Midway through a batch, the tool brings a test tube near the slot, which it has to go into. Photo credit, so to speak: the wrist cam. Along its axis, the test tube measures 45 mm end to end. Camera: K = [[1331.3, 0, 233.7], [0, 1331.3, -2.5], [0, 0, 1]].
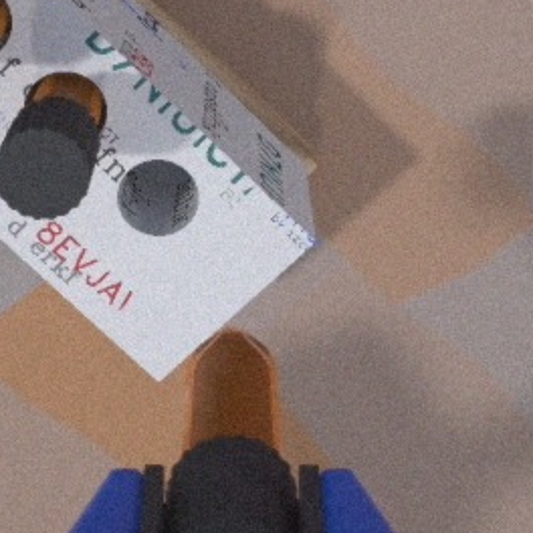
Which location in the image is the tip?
(231,333)
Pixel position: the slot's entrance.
(158,198)
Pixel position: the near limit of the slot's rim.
(160,159)
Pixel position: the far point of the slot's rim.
(155,236)
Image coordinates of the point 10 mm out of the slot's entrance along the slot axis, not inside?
(154,225)
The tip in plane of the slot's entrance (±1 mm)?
No
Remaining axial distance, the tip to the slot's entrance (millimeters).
40.9 mm
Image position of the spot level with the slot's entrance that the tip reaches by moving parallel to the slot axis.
(232,201)
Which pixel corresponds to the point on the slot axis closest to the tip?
(139,329)
